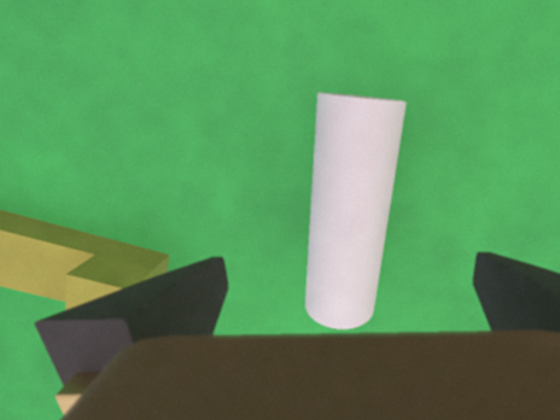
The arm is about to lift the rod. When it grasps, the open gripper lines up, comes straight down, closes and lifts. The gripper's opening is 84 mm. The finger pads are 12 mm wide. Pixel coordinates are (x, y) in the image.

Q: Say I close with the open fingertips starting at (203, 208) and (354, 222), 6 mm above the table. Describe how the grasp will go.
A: A finger hits the rod on the way in.
